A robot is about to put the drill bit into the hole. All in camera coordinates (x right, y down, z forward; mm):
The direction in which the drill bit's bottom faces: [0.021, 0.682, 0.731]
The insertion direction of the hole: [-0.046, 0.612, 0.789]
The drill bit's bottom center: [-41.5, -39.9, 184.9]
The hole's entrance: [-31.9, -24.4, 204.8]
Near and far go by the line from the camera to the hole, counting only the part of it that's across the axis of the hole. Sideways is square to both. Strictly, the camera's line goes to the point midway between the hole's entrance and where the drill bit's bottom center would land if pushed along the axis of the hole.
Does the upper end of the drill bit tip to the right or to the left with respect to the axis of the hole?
left
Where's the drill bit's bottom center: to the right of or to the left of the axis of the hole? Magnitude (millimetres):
left, 11 mm
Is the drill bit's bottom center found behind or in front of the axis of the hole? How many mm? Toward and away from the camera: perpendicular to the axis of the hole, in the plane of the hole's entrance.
behind, 2 mm
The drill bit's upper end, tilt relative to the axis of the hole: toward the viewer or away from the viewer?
away
